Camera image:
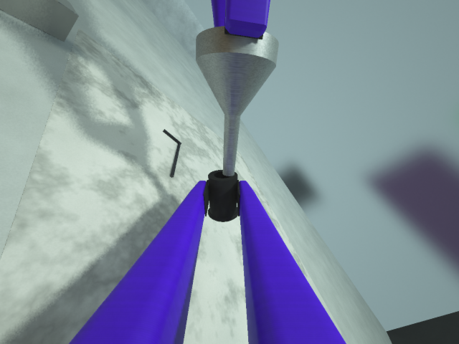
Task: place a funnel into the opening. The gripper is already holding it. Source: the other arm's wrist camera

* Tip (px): (228, 174)
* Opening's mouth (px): (222, 174)
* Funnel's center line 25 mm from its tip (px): (230, 139)
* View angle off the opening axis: 68 deg
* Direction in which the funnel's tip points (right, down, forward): [-0.07, 0.94, 0.33]
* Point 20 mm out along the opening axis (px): (222, 147)
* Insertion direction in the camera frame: [0.00, 0.93, 0.36]
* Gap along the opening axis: 0.4 mm
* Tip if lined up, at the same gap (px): (222, 174)
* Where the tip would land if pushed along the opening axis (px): (228, 174)
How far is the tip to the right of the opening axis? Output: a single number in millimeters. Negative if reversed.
4.0
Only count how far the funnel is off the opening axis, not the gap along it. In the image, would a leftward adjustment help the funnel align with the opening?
Yes
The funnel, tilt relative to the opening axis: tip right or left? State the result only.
Left
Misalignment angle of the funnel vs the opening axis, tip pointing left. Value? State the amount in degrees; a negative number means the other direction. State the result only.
4
